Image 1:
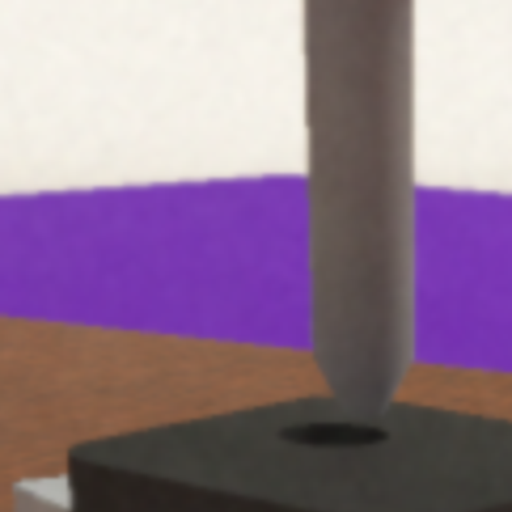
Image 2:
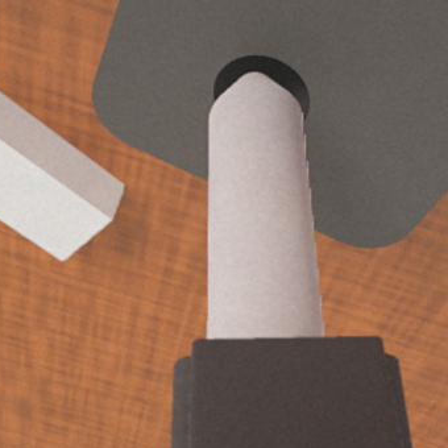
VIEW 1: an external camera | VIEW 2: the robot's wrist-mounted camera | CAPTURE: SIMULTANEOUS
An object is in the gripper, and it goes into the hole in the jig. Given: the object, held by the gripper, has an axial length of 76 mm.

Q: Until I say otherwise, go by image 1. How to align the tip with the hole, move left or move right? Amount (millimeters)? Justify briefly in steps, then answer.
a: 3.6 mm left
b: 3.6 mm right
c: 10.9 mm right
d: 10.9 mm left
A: Tip at x=364, y=411, hole at x=333, y=434
Gap along the axis ≈ 2.9 mm
Pushed straight in, it lands at x=364, y=436
Its miss has a component of 31.2 px right
Scale that way ≈ 8.74 px/mm
Offset = 31.2 / 8.74 = 3.6 mm
So: a

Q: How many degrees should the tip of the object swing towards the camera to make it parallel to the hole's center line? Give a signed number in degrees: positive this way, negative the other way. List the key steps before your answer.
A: If it were straight, the object would be seen about 79° from end-on
It's seen about 66° from end-on
Its back end leans 79 - 66 = 13° towards the camera, so its tip points away from the camera
So: 13

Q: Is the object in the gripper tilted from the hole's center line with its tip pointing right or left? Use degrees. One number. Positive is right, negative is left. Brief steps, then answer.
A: Tip at x=364, y=411
30 mm back along its center line: x=360, y=149
If it were straight, that would be at x=368, y=138
The difference has a component of 8.2 px left
At about 9.31 px/mm, that's 8.2 / 9.31 = 0.9 mm
Its back end leans asin(0.9 / 30) = 2° that way, so its tip points right
So: 2

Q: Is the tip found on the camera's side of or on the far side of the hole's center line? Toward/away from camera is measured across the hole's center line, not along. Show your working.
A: Image 1: tip at x=364, y=411, hole at x=333, y=434
Image 2: tip at x=254, y=88, hole at x=261, y=98
Let g be the gap along the axis, d the offset away from image 1's camera, and s the offset to the right in image 1
s ≈ 3.6 mm
In image 1 it looks 2.7 mm out along the axis: 0.98 g + 0.2 d = 2.7
In image 2 it looks -1.2 mm across the axis (right is positive): -0.87 d - 0.5 s = -1.2
Solving: g = 2.9 mm, d = -0.7 mm
So: Camera's side
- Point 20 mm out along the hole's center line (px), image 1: x=334, y=257
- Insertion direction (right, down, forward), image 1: [-0.02, 0.94, 0.33]
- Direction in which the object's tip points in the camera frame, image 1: [0.01, 0.85, 0.53]
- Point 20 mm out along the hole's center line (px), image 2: x=230, y=204
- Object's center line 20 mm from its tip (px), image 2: x=259, y=195
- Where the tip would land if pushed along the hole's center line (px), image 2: x=258, y=74

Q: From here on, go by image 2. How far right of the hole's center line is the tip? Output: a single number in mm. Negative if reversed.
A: -1.2
